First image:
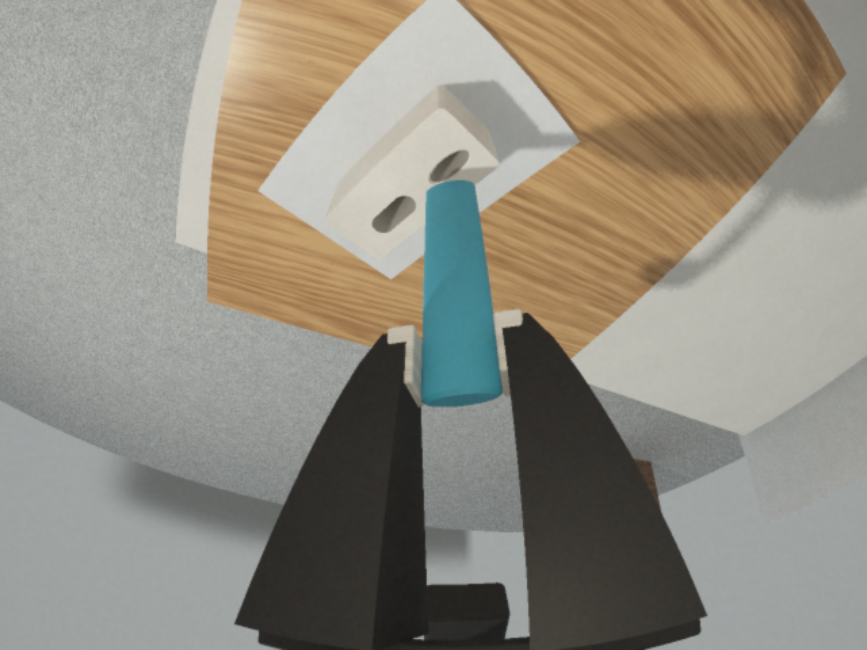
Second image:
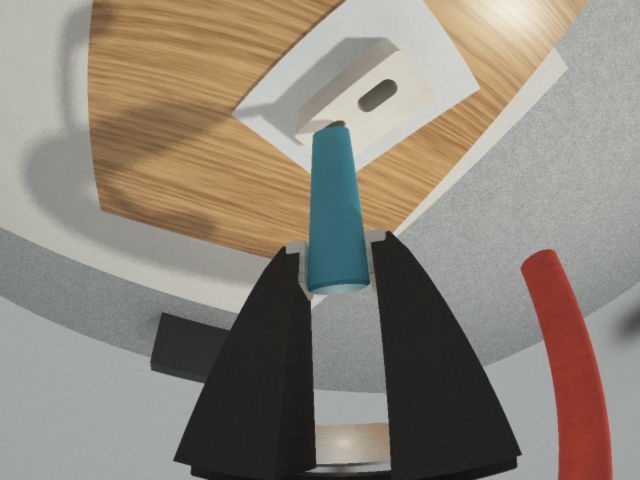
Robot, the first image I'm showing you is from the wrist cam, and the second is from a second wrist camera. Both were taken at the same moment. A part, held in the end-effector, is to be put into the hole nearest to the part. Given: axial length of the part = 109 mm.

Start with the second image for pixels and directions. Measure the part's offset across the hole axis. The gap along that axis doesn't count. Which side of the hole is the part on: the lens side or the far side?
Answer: the lens side
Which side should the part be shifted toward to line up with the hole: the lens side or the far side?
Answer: the far side
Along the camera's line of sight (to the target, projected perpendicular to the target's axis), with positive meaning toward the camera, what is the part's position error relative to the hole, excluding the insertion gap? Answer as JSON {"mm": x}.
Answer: {"mm": 6}
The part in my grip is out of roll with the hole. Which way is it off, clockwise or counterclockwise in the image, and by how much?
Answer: Clockwise, by 31°.
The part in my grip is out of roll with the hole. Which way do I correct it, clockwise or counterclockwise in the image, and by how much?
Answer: Counterclockwise, by 31°.
